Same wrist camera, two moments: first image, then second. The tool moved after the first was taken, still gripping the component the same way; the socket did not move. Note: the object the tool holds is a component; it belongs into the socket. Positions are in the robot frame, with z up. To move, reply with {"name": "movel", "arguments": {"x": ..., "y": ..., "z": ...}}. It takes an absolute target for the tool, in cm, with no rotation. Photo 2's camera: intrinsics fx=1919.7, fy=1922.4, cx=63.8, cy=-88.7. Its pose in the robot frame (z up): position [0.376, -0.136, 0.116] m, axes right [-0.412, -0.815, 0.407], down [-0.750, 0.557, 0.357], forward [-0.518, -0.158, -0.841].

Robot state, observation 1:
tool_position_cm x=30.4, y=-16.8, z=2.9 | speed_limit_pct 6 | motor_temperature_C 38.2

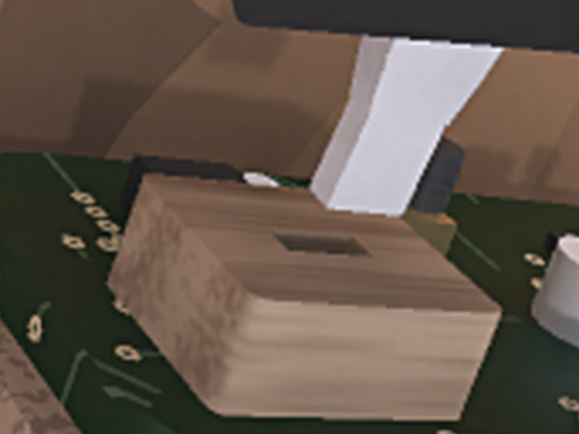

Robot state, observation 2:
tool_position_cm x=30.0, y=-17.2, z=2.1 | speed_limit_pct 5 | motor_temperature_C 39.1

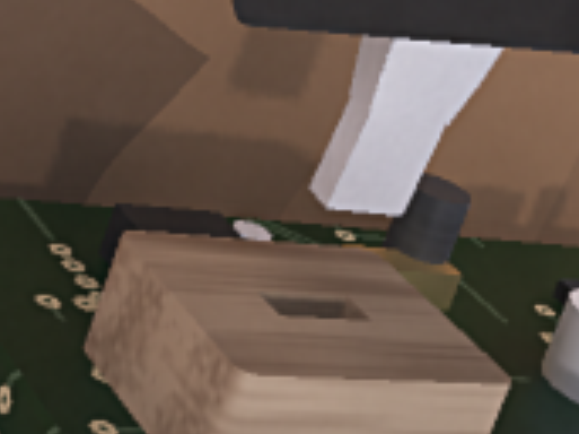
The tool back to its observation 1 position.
{"name": "movel", "arguments": {"x": 30.4, "y": -16.8, "z": 2.9}}
